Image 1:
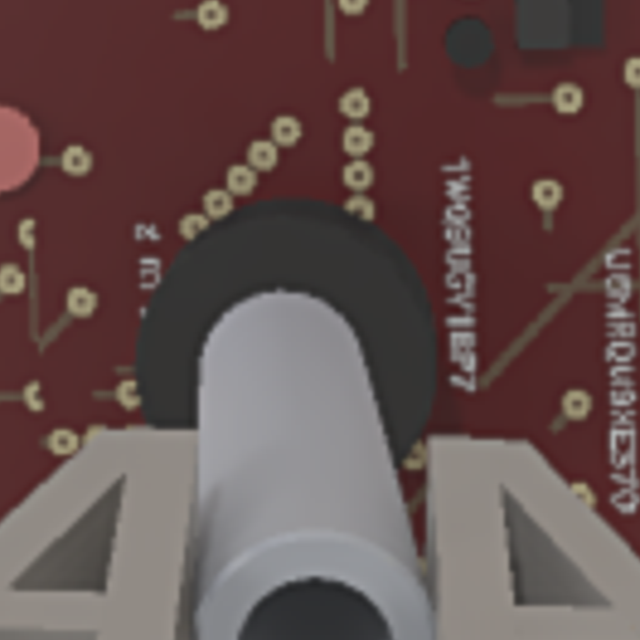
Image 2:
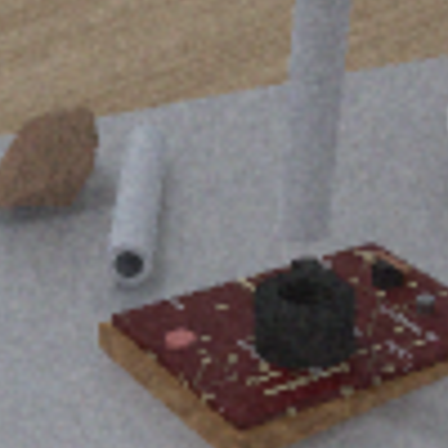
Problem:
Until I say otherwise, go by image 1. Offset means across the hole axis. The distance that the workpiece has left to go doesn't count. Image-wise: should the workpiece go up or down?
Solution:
Down
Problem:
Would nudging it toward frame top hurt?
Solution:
Yes
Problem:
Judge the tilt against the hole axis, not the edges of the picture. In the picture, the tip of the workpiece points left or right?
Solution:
left
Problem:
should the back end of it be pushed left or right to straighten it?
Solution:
left
